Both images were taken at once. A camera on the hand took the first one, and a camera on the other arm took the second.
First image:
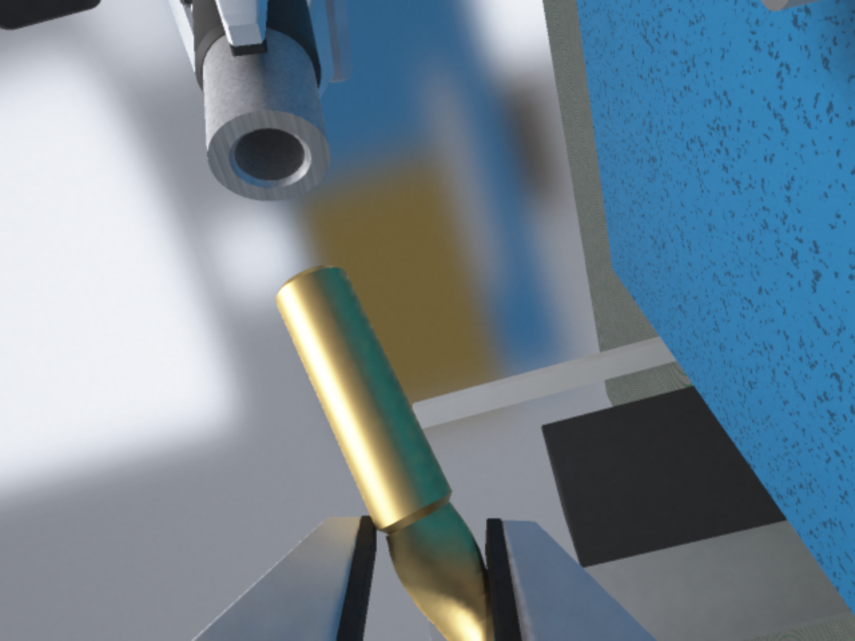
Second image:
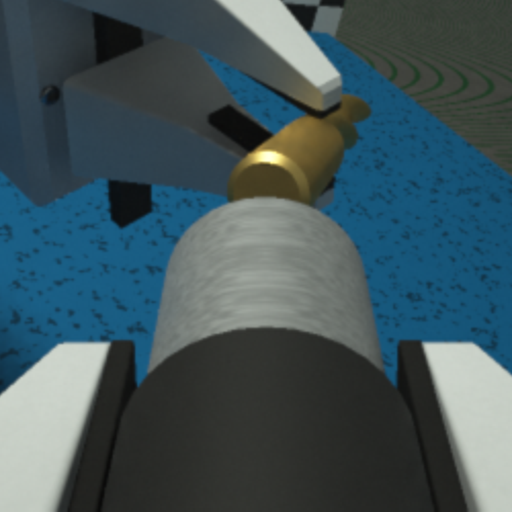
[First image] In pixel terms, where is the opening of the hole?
(270, 159)
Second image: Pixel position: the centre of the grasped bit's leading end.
(266, 195)
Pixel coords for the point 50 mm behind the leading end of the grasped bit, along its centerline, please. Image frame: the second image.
(320, 139)
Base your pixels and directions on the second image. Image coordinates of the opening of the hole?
(265, 288)
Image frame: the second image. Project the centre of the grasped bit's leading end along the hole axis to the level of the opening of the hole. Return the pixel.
(267, 316)
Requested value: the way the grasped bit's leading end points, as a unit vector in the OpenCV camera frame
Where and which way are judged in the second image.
[-0.24, 0.03, -0.97]
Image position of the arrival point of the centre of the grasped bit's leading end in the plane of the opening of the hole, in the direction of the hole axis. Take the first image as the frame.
(290, 157)
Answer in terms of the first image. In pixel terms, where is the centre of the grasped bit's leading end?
(308, 281)
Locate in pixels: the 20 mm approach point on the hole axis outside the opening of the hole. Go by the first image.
(281, 244)
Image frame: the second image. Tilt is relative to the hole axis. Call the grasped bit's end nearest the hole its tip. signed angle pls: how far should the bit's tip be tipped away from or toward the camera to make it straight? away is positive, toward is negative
+15°
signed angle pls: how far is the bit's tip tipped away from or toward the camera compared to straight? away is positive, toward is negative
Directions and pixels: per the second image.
-15°
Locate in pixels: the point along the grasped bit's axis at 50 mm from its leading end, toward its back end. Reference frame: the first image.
(448, 582)
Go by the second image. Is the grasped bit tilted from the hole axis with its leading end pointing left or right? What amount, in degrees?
left, 12 degrees
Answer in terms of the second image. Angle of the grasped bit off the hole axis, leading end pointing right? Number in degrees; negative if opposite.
-12
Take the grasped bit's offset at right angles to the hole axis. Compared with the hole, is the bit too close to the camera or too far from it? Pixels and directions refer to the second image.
Too far
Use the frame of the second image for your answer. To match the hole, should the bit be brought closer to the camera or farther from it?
Closer
